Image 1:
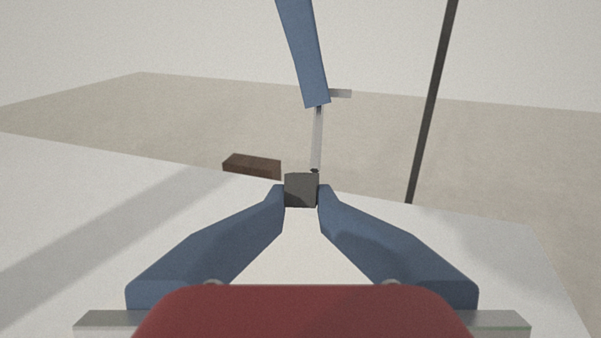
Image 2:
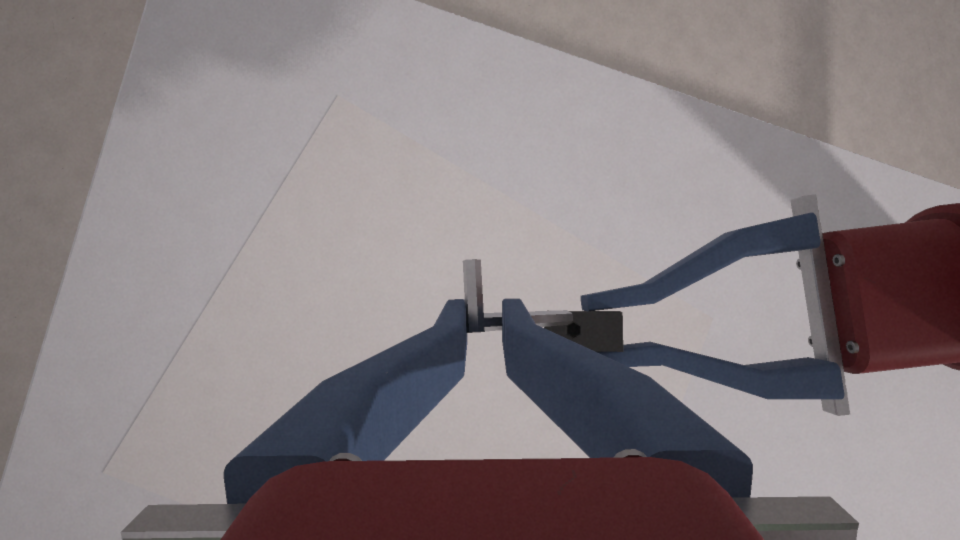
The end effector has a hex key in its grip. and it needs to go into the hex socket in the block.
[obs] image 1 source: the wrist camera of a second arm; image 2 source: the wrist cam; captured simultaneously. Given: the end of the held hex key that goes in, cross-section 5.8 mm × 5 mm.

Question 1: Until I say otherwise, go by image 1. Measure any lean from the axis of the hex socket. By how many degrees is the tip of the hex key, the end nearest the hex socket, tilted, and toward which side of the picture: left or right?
3° to the left
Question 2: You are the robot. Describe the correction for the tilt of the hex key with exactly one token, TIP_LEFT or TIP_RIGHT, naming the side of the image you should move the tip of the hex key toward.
TIP_RIGHT
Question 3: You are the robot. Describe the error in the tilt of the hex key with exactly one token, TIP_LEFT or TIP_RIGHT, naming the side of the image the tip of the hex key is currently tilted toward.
TIP_LEFT
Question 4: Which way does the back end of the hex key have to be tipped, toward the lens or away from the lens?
Toward the lens
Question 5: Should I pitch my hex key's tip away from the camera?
Yes.
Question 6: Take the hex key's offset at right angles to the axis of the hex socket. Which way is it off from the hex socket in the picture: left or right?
Right
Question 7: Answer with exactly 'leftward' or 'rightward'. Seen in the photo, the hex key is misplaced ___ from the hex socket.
rightward
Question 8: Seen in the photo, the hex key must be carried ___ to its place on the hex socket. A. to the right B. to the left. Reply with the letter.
B
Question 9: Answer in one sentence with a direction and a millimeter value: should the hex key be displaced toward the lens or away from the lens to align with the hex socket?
It should be displaced 1.7 mm toward the lens.
